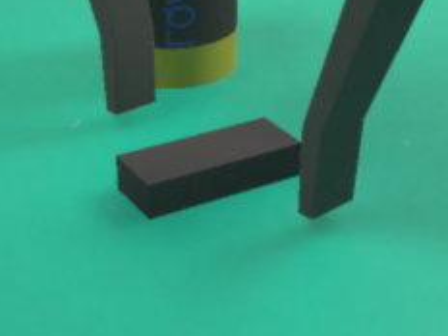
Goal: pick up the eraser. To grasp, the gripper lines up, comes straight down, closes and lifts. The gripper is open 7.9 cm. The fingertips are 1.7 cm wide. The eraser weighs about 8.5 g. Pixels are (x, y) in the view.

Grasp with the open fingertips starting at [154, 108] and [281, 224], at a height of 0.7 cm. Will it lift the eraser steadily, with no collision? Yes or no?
Yes
